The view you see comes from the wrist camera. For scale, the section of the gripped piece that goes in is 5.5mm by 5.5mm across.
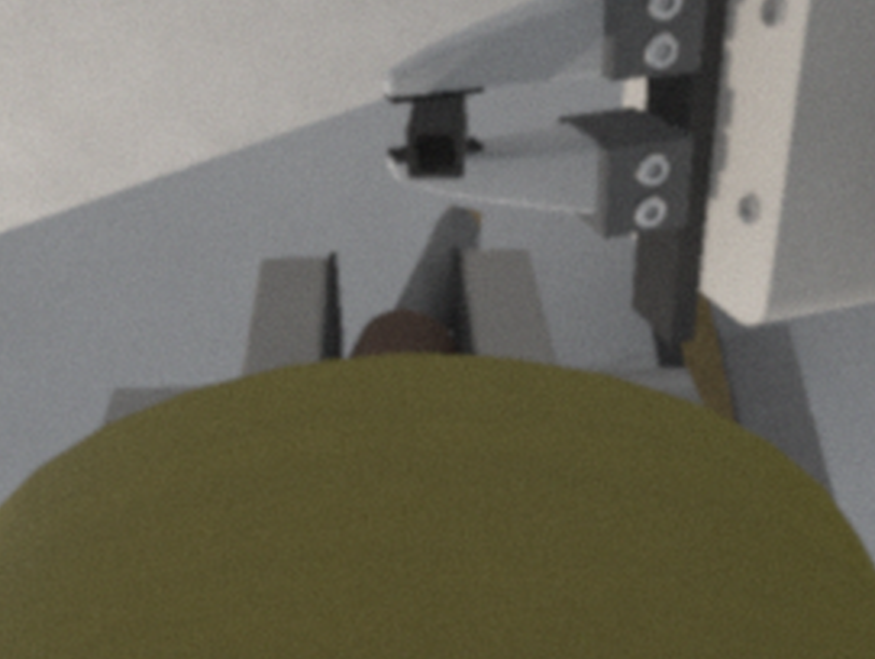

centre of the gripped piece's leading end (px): [463, 223]
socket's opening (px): [435, 152]
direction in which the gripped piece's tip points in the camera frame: [0.24, -0.43, 0.87]
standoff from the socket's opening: 11.9 mm
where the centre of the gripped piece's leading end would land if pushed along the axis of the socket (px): [465, 193]
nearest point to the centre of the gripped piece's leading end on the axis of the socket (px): [430, 179]
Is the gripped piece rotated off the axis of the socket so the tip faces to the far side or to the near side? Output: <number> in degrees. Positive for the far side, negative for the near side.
-1
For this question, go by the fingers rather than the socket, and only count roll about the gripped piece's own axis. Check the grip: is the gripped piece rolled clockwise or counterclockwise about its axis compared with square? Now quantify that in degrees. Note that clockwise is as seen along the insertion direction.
clockwise, 8 degrees
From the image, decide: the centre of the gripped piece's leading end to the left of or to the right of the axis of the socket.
right
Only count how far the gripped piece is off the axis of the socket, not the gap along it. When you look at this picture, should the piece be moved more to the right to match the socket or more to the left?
left
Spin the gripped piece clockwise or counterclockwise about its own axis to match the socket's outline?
counterclockwise
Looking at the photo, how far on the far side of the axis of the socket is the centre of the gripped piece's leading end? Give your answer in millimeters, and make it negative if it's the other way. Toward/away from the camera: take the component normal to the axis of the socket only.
6.4
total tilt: 8 degrees
